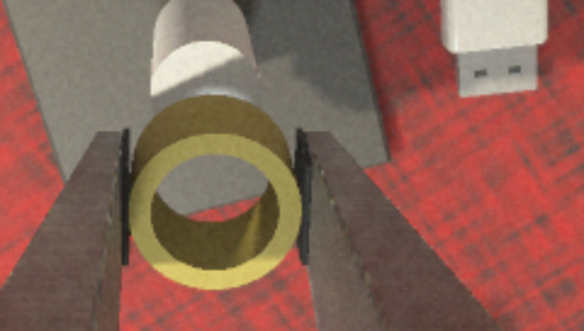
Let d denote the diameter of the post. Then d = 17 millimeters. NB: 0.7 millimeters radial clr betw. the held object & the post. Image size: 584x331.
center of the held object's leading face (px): (211, 168)
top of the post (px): (205, 95)
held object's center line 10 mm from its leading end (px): (213, 195)
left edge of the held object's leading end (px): (132, 175)
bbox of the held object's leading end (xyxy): [132, 94, 290, 239]
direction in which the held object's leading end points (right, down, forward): [0.01, -0.41, 0.91]
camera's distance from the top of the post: 18.6 cm
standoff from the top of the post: 2.2 mm
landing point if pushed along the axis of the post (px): (210, 163)
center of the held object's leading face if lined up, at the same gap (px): (206, 99)
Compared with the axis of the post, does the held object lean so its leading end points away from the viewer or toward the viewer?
toward
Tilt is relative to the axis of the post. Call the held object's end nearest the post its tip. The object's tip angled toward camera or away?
toward
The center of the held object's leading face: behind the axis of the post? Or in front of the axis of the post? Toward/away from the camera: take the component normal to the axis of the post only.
behind
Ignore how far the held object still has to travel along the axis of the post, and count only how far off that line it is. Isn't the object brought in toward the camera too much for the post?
No
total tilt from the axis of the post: 4 deg
